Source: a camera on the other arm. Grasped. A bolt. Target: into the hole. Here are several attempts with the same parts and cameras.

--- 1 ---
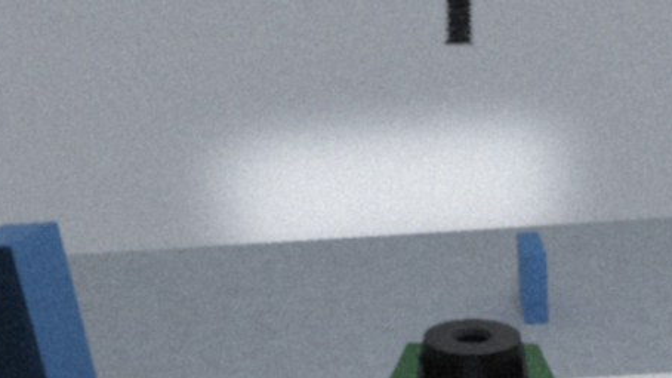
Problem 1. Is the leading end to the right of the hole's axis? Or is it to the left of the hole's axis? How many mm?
2 mm left
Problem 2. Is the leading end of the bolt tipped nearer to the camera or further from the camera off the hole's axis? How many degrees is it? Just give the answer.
0 deg
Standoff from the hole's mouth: 55 mm

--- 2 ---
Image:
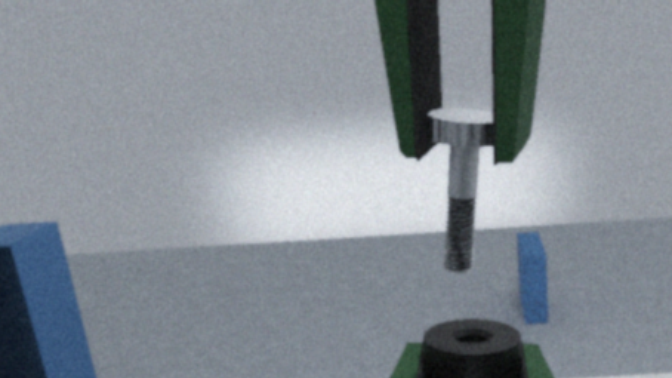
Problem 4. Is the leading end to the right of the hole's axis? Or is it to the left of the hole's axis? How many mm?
3 mm left
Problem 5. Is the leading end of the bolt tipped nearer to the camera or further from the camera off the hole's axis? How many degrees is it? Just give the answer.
3 deg further
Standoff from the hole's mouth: 13 mm

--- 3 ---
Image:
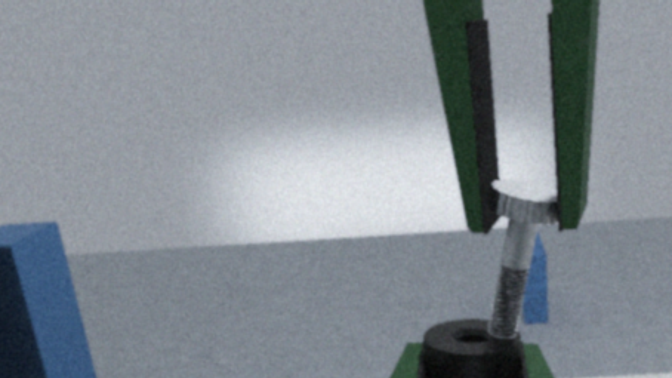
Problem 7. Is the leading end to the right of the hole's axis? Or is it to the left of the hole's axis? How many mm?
6 mm right
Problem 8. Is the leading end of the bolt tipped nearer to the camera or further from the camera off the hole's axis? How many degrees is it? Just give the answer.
3 deg further
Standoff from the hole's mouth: 1 mm

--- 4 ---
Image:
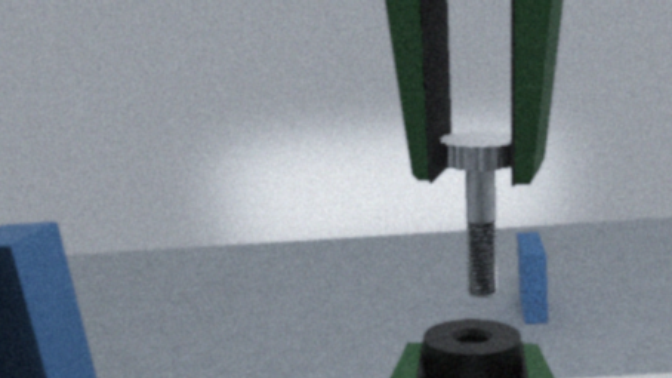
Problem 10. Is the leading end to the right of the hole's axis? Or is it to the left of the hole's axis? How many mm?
2 mm right
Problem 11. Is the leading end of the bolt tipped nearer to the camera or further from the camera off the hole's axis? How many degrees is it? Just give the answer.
3 deg further
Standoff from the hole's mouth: 10 mm

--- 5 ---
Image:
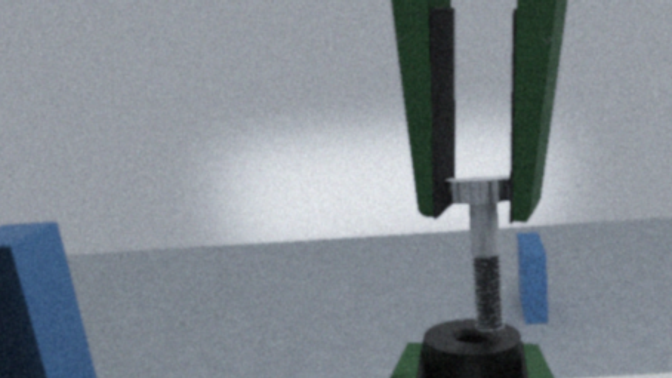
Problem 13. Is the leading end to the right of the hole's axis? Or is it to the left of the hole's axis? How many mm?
4 mm right
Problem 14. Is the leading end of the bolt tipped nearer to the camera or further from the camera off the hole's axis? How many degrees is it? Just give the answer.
7 deg nearer
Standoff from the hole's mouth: 2 mm
